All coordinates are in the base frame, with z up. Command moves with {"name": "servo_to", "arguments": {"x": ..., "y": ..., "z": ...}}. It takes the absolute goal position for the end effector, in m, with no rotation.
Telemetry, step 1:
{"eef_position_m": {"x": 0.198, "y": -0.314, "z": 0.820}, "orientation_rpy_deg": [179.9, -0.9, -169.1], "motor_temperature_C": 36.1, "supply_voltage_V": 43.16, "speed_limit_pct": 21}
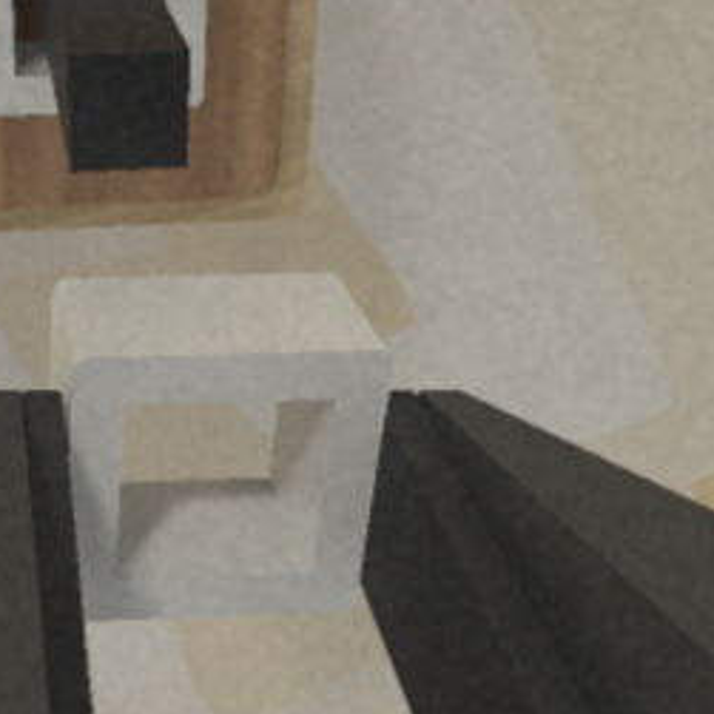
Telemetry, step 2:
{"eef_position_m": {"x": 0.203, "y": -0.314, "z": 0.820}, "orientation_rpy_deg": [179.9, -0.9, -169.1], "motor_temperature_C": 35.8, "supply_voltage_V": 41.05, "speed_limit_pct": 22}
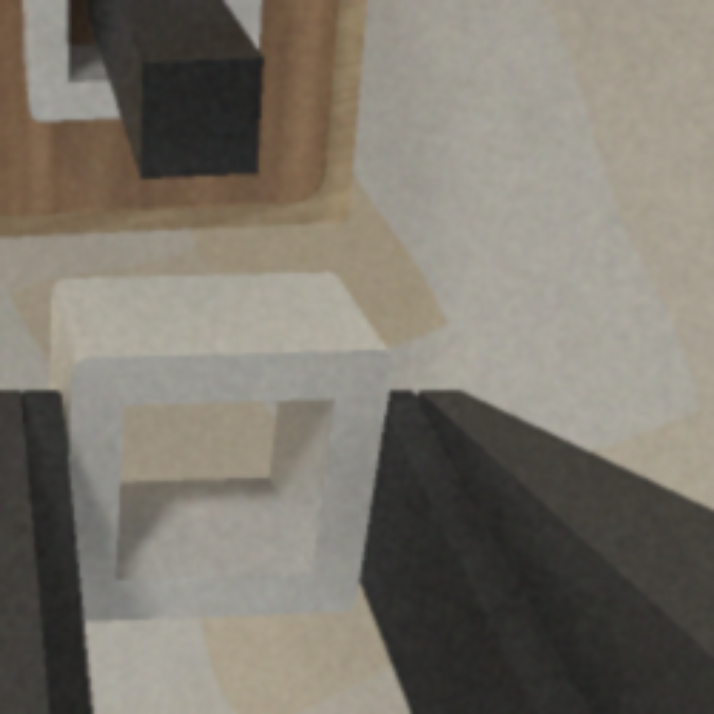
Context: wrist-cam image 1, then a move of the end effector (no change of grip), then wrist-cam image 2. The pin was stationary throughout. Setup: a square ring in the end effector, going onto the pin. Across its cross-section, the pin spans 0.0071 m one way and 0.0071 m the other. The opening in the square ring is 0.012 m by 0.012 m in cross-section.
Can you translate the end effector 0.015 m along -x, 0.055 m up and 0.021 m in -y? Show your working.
Now at {"x": 0.203, "y": -0.314, "z": 0.820}
Move by {"x": -0.015, "y": -0.021, "z": 0.055}
x: 0.203 - 0.015 = 0.188
y: -0.314 - 0.021 = -0.335
z: 0.820 + 0.055 = 0.875
Final answer: {"name": "servo_to", "arguments": {"x": 0.188, "y": -0.335, "z": 0.875}}

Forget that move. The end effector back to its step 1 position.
{"name": "servo_to", "arguments": {"x": 0.198, "y": -0.314, "z": 0.820}}
